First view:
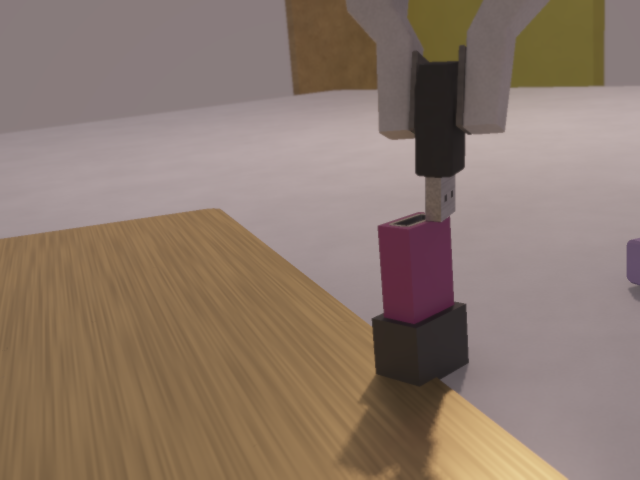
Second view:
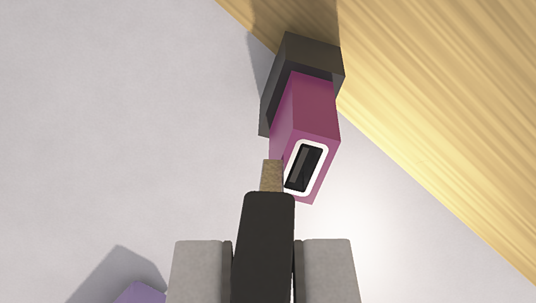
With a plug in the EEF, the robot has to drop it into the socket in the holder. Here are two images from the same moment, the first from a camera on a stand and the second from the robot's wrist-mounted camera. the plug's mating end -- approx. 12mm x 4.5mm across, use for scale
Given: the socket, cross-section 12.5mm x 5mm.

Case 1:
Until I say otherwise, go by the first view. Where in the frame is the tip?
(440, 216)
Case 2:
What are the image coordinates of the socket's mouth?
(414, 220)
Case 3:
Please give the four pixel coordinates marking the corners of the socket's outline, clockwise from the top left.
(391, 224), (420, 214), (435, 216), (407, 226)
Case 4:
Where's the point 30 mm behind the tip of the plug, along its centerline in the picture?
(440, 102)
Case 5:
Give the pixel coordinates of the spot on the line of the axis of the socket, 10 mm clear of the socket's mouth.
(412, 183)
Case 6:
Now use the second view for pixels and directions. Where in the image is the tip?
(273, 181)
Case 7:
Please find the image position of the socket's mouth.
(303, 168)
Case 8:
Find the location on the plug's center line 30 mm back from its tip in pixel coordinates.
(262, 284)
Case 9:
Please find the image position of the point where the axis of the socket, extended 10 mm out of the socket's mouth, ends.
(304, 198)
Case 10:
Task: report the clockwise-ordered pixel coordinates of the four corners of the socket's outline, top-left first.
(301, 142), (324, 148), (304, 193), (282, 187)
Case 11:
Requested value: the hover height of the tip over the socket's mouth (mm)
0 mm
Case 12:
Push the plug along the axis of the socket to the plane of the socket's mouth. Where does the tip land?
(273, 180)
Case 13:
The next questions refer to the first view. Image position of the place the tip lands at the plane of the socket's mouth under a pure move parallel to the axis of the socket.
(440, 217)
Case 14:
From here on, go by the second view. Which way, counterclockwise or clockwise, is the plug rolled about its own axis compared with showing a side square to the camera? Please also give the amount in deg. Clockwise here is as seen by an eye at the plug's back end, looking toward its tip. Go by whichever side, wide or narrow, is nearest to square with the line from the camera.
counterclockwise, 5°
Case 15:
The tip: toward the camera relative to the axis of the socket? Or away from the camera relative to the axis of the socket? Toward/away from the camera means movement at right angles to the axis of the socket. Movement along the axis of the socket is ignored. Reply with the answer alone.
away
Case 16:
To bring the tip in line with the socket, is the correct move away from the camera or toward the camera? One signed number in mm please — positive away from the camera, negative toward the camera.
-3
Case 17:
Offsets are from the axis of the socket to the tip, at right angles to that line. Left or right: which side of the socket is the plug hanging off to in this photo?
left
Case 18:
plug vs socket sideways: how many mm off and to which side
6 mm, left
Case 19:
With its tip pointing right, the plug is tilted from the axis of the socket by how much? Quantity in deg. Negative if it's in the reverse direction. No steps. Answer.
3
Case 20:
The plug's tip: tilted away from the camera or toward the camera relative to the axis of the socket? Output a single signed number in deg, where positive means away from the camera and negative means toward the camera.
1
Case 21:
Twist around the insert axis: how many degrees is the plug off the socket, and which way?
17°, counterclockwise
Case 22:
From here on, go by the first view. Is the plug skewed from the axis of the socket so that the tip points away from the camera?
yes
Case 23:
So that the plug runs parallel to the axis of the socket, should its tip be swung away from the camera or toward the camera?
toward
